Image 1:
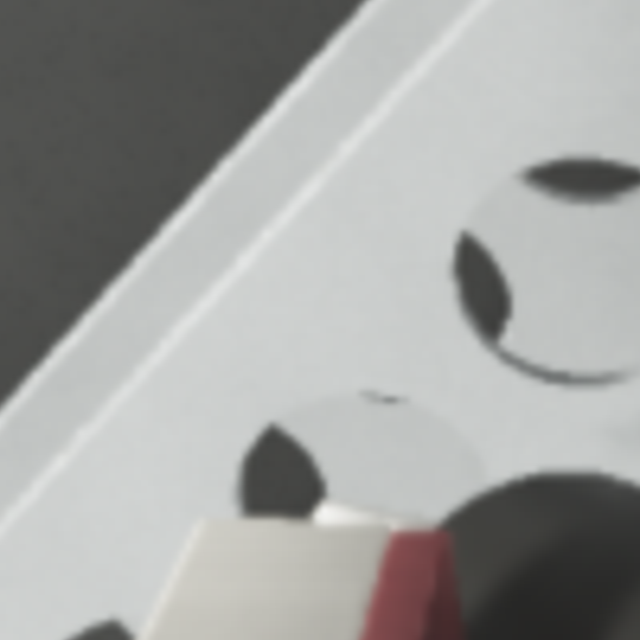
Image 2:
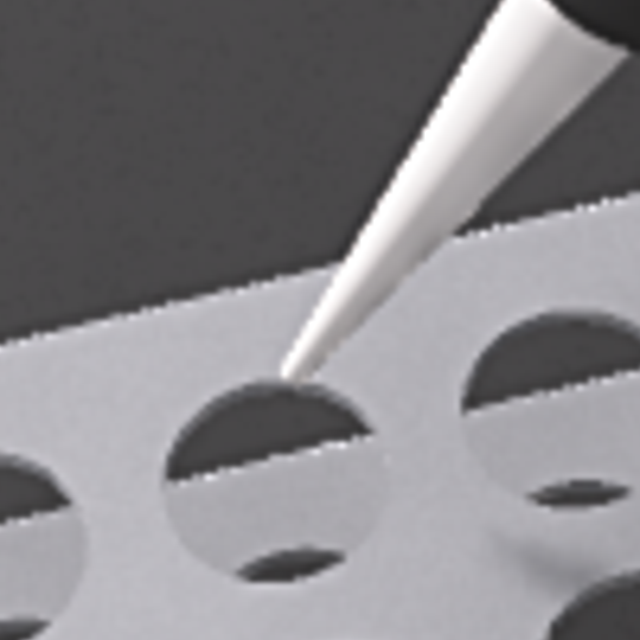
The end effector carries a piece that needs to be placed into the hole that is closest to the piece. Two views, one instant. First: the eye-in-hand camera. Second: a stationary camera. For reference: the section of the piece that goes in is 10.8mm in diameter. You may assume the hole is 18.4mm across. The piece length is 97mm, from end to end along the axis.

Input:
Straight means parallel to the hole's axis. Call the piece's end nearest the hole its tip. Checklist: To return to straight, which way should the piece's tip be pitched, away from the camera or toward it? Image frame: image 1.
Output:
The tip should be pitched 29° toward the camera.
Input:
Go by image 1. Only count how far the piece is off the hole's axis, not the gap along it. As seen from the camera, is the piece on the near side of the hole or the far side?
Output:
near
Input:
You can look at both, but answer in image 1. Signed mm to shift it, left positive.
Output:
-1.9 mm
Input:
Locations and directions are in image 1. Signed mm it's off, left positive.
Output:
1.9 mm
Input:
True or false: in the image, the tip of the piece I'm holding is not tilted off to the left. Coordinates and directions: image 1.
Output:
False
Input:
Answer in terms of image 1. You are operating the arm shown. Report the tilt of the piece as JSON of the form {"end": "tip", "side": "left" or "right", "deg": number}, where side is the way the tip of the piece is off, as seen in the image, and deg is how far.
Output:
{"end": "tip", "side": "left", "deg": 13}
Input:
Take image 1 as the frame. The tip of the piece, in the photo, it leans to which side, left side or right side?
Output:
left
